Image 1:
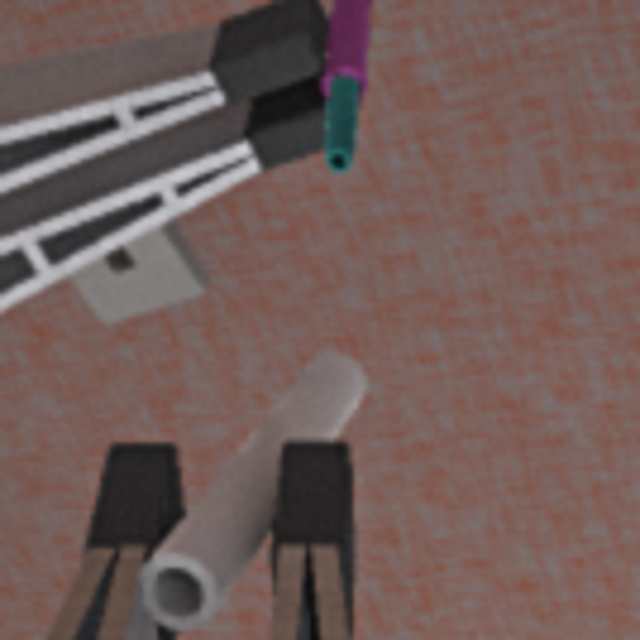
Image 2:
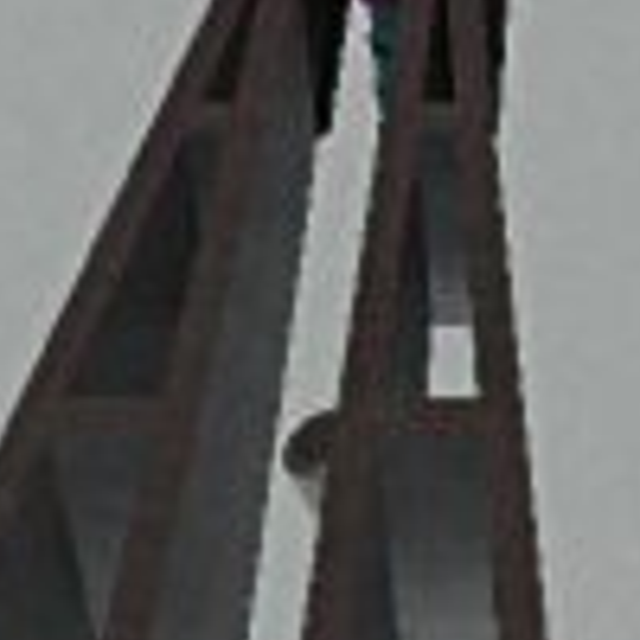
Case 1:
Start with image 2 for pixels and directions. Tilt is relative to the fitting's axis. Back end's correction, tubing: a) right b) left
b
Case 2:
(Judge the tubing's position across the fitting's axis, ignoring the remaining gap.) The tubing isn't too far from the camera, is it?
No, it isn't.
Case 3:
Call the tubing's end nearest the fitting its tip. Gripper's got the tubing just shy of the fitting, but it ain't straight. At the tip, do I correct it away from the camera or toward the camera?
Toward
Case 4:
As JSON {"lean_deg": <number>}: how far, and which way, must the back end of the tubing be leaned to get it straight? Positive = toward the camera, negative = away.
{"lean_deg": -10.1}
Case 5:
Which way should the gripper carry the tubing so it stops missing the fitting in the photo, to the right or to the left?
It should carry it to the right.
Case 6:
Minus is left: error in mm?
-10.4 mm
